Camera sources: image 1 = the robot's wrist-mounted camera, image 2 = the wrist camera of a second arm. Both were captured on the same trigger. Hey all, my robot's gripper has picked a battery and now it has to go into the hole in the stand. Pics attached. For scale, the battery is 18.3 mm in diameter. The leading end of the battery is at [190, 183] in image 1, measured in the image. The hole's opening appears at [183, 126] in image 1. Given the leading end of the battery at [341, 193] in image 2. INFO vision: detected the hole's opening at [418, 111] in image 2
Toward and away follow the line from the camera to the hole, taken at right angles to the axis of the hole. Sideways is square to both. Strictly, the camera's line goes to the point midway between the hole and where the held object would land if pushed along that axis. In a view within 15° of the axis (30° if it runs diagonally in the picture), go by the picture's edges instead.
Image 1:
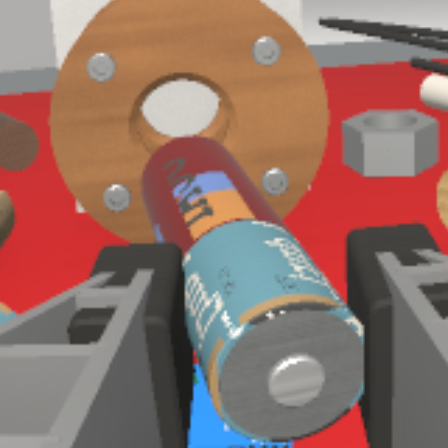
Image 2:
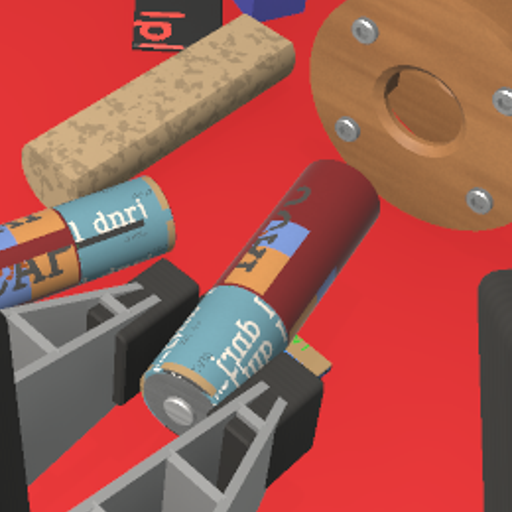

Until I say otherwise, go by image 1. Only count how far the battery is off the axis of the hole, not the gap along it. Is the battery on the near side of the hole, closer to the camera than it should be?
No
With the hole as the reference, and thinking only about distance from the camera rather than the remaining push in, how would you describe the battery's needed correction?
Closer to the camera
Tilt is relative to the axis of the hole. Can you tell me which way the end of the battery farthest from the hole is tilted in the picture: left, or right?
Right
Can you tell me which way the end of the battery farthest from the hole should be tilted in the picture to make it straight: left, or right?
Left
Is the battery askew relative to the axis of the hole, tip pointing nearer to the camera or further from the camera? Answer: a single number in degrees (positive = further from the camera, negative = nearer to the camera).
-1
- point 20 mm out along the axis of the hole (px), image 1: [186, 152]
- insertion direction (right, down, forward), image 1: [-0.08, -0.24, 0.97]
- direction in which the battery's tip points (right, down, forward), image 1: [-0.21, -0.24, 0.95]
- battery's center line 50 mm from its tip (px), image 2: [223, 352]
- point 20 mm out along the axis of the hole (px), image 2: [370, 157]
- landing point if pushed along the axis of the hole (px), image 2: [416, 120]
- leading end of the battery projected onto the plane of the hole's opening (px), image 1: [184, 137]
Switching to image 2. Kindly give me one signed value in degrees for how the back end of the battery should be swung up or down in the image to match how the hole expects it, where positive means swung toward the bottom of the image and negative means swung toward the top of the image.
-7°
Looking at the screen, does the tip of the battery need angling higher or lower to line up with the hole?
Lower
